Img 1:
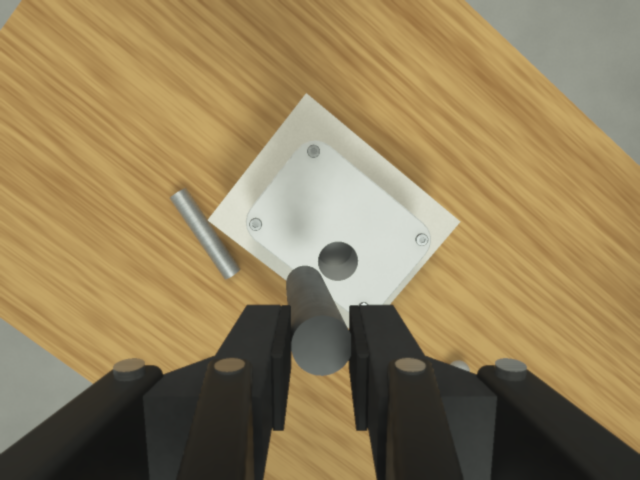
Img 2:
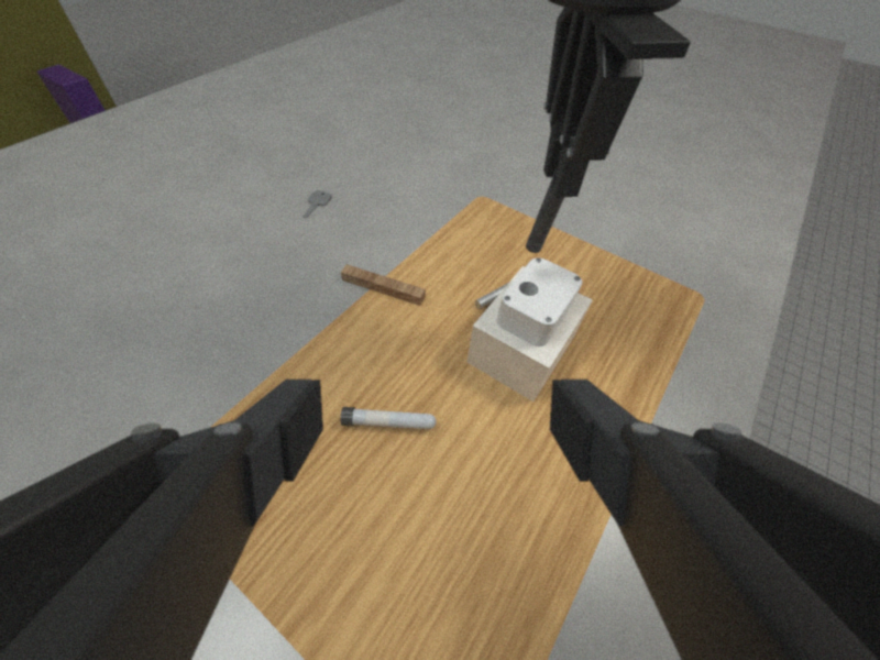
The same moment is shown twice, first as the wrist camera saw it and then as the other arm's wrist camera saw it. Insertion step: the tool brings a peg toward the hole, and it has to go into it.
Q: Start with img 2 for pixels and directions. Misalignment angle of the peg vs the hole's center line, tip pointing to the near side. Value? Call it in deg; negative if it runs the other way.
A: -1.2

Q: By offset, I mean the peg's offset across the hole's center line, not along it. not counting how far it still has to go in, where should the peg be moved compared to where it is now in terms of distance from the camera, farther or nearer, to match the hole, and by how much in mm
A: nearer, 11.9 mm

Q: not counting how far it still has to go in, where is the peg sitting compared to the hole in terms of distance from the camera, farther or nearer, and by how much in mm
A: farther, 11.9 mm

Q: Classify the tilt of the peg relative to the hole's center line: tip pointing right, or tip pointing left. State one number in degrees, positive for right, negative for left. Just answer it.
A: -5.2

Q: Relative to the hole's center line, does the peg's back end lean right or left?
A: Right
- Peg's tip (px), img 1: [304, 284]
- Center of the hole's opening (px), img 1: [338, 261]
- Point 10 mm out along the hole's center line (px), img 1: [339, 267]
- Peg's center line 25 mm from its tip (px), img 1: [309, 300]
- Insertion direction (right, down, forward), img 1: [-0.03, -0.18, 0.98]
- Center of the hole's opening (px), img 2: [528, 288]
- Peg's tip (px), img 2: [533, 247]
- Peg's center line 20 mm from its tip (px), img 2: [541, 227]
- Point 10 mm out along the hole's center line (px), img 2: [531, 279]
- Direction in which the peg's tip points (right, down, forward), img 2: [-0.12, 0.57, 0.81]
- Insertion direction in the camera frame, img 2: [-0.04, 0.61, 0.79]
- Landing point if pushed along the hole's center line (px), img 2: [524, 276]
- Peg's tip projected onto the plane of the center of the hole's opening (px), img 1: [304, 262]
